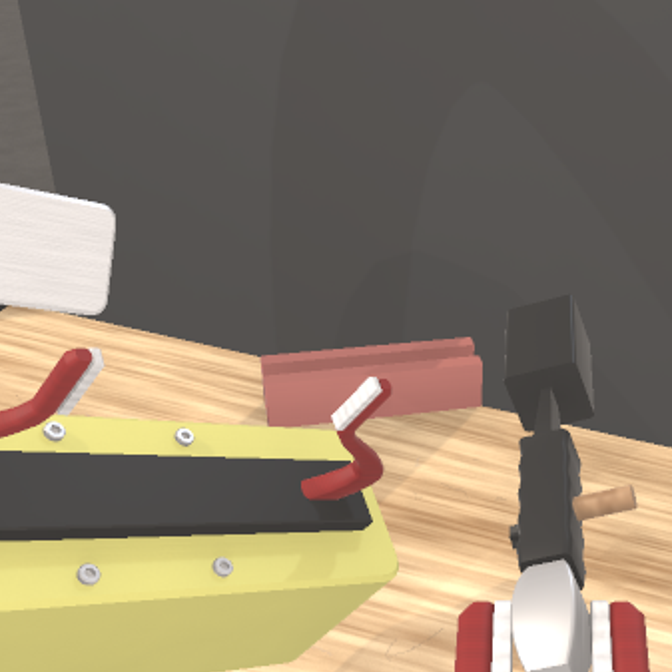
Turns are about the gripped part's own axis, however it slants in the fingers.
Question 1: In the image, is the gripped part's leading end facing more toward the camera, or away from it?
away
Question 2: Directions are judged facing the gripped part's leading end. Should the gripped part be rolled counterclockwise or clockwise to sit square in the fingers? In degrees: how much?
counterclockwise, 17 degrees
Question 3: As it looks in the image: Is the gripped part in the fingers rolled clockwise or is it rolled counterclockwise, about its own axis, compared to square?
counterclockwise
